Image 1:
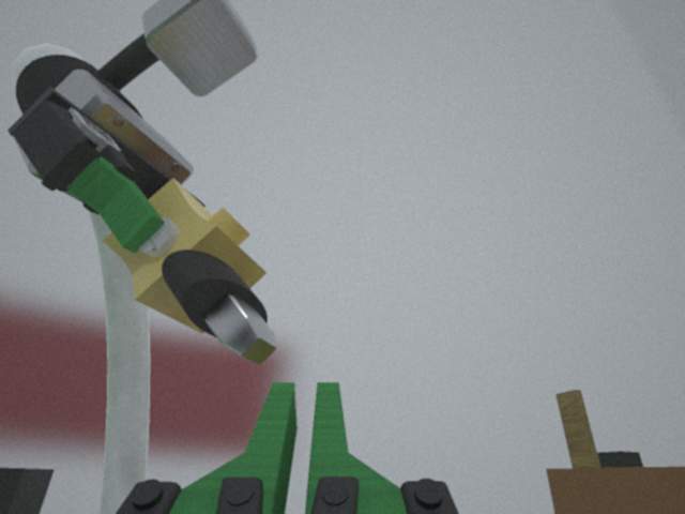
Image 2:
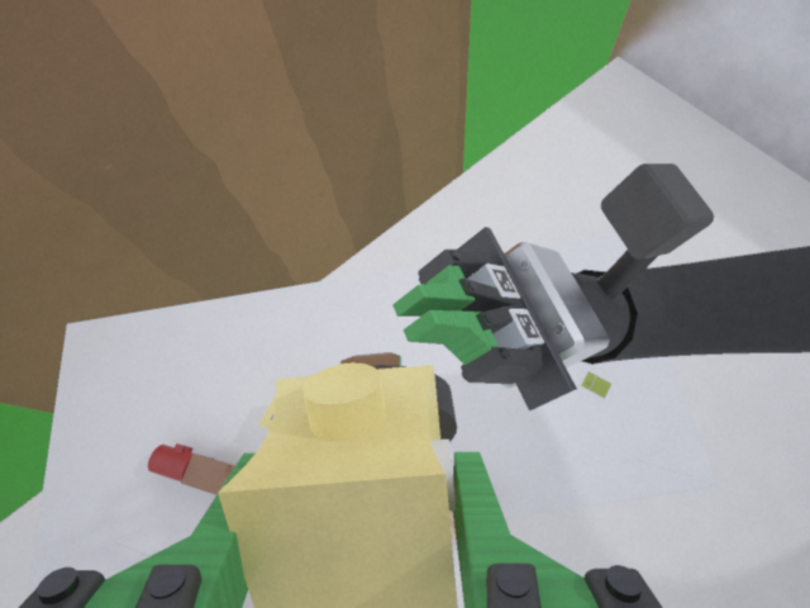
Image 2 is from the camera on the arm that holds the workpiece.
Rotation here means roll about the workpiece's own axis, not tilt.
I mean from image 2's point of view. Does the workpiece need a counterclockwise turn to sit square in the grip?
no
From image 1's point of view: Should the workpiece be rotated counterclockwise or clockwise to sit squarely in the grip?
counterclockwise
